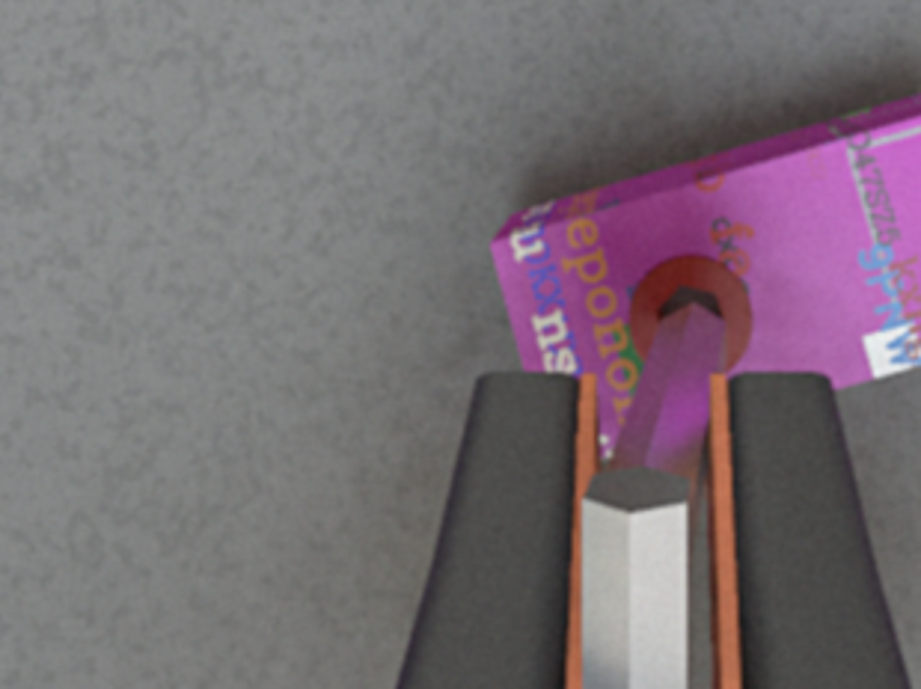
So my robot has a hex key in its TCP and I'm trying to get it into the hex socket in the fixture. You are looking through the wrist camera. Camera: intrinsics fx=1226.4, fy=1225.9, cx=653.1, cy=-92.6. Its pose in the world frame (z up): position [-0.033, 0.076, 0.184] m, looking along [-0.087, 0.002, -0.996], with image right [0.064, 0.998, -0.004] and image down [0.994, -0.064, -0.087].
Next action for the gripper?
Tilt the hex key's rear end 6° right, pivoting on its tip. Twist it 16° counterclockwise, as seen from its rear end. Then slide it straight in.

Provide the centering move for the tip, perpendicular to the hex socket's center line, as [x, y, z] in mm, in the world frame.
[-0.1, -0.1, 0.0]

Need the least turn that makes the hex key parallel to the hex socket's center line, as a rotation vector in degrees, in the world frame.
[-6, -1, 0]
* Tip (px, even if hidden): (694, 339)
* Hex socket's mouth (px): (691, 320)
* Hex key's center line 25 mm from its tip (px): (674, 412)
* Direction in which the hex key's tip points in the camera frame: [0.11, 0.06, 0.99]
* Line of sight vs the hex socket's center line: 14°
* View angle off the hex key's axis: 17°
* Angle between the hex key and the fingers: 45°
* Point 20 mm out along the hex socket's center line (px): (695, 365)
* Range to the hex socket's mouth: 16.4 cm

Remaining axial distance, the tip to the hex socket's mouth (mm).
Unclear from nearly end-on: probably 0 to 17 mm. A side view would help.
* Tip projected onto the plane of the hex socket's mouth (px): (692, 321)
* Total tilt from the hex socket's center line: 6°
